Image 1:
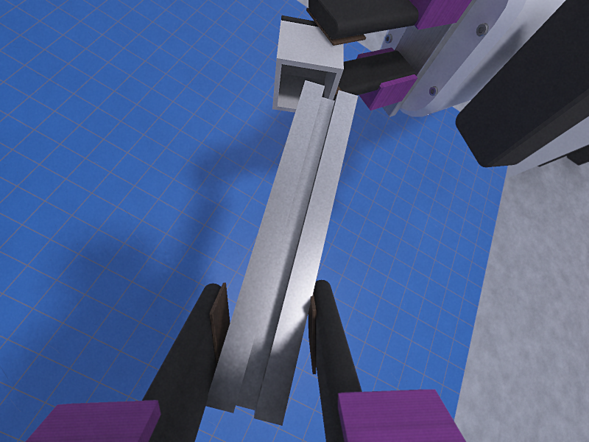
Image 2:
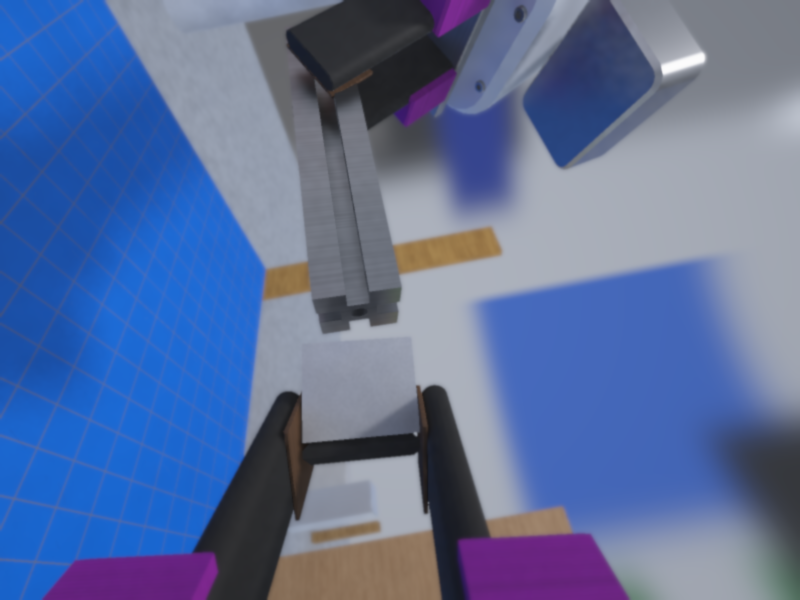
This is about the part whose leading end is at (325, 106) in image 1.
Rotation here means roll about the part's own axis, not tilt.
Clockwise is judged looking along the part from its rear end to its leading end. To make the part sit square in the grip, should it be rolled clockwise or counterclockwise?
Counterclockwise
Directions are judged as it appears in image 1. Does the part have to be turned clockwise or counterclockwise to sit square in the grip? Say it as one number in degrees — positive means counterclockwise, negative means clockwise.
6
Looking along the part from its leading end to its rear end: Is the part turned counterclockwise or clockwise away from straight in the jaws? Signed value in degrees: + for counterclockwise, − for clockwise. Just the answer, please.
6
